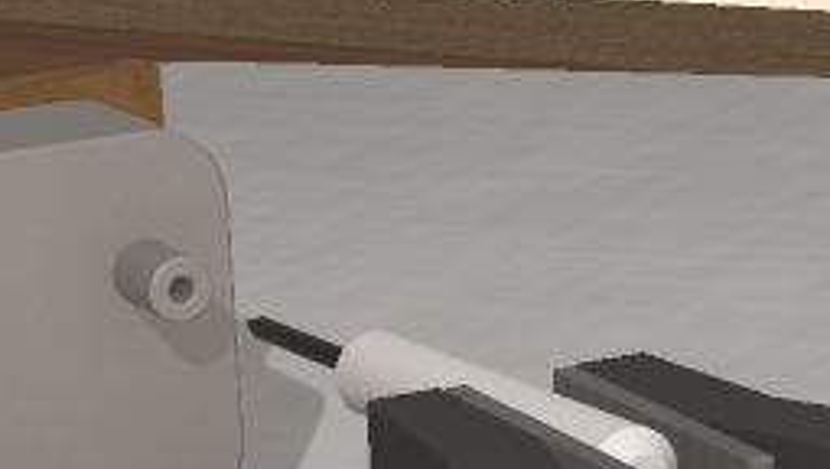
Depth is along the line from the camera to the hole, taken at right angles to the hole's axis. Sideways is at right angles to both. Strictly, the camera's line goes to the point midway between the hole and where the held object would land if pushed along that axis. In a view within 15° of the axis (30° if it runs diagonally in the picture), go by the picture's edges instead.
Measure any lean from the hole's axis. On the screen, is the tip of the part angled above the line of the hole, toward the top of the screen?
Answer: No
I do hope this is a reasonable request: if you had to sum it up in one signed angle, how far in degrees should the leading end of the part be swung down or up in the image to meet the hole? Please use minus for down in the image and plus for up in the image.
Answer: +2°
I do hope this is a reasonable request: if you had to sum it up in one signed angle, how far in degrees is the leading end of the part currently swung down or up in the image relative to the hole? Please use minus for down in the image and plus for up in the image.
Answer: -2°
